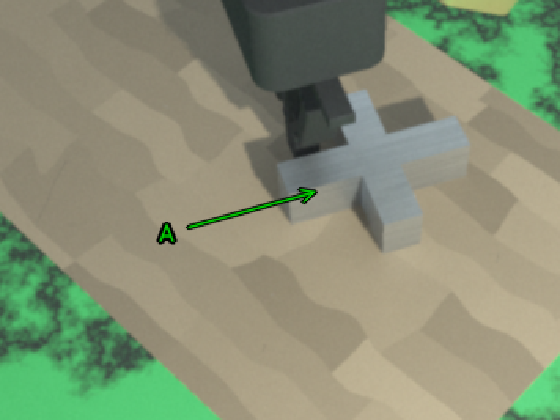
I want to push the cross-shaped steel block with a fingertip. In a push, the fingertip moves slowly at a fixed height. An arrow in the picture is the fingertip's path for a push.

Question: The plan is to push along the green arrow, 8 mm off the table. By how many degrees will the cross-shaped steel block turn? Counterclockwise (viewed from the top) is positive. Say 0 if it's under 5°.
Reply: 0

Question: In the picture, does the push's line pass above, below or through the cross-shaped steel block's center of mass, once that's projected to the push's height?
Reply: Through it

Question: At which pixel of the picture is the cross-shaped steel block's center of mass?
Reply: (374, 170)

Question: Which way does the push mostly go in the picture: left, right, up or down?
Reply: right
